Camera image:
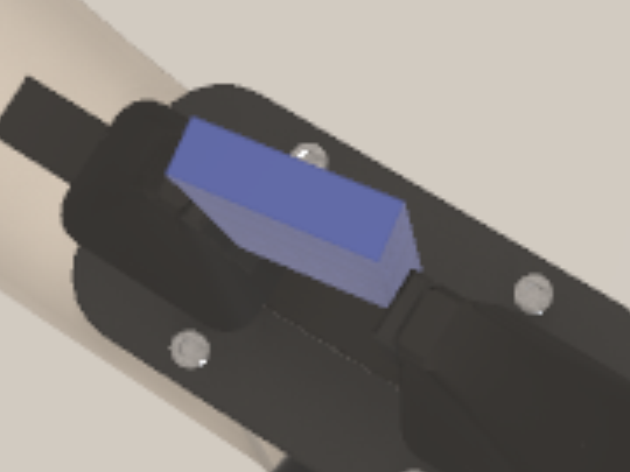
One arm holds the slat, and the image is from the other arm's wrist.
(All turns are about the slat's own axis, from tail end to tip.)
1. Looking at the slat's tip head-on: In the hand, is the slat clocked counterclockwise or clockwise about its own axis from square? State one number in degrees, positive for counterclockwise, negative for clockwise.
+8.4
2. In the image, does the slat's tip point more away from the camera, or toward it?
toward
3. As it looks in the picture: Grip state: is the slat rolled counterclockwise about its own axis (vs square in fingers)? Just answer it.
yes
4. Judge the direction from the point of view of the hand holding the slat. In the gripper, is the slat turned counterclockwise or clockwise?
clockwise
